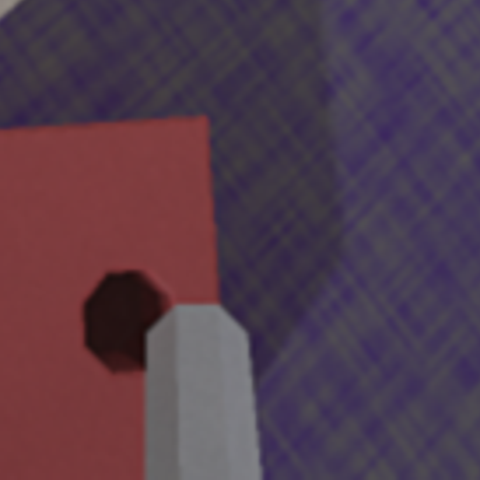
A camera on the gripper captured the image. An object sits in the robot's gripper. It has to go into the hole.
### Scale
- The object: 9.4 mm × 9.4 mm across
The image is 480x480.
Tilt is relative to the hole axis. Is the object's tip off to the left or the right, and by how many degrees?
The right, 11°
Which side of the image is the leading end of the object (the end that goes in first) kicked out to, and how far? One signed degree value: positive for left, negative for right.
-11°
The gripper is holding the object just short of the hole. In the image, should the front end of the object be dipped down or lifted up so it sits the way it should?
down
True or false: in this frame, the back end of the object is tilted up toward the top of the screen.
False
